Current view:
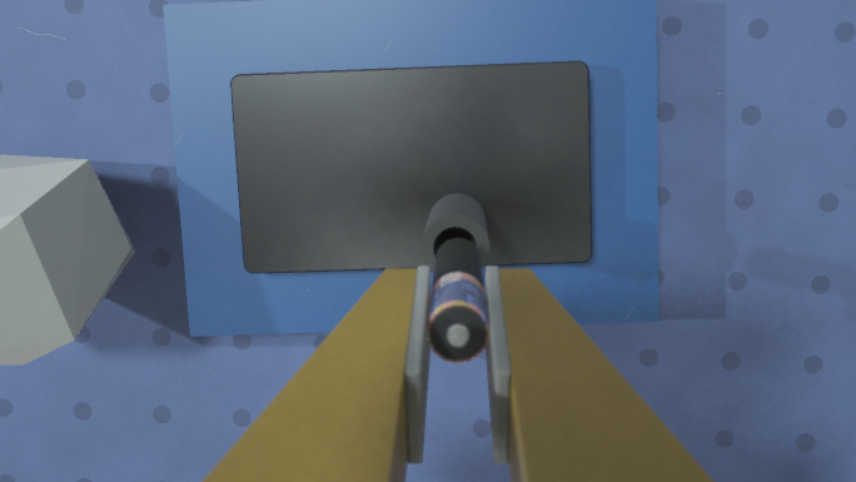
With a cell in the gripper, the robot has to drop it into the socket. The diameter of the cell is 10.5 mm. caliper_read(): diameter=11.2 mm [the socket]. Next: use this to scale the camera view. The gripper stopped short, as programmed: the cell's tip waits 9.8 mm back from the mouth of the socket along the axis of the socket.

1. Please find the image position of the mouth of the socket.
(455, 248)

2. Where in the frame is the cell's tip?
(458, 259)

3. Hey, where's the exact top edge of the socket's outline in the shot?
(455, 226)

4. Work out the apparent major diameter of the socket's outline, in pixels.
44 px

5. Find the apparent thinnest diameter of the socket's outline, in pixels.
43 px

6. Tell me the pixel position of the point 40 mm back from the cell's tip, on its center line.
(458, 324)

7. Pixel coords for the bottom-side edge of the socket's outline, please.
(455, 269)

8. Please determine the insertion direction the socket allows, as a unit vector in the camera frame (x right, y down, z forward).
[0.01, -0.09, 1.00]

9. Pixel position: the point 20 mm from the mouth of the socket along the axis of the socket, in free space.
(453, 271)

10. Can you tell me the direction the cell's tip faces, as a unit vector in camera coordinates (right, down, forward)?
[0.00, -0.10, 1.00]

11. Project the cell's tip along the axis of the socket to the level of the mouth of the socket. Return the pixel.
(458, 248)

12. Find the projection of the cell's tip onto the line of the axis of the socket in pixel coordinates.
(454, 258)

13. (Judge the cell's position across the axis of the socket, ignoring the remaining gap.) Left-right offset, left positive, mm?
-1 mm

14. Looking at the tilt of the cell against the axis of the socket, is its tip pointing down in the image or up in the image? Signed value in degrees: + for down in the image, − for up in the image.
-0.4

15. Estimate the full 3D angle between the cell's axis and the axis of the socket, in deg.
0.9°
